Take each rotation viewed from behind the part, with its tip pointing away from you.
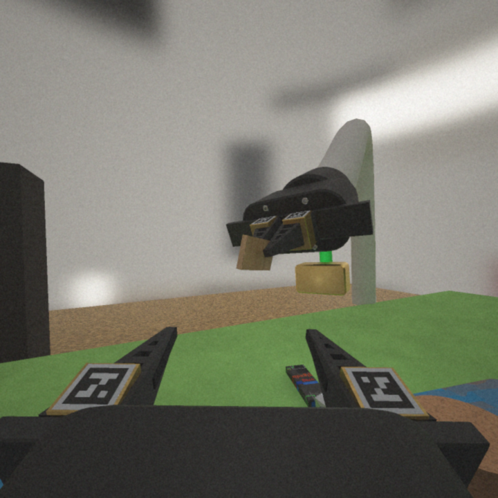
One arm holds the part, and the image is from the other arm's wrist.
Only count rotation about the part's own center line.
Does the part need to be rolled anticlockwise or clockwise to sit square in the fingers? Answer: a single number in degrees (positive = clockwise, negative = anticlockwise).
14.0

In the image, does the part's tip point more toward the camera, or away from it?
toward
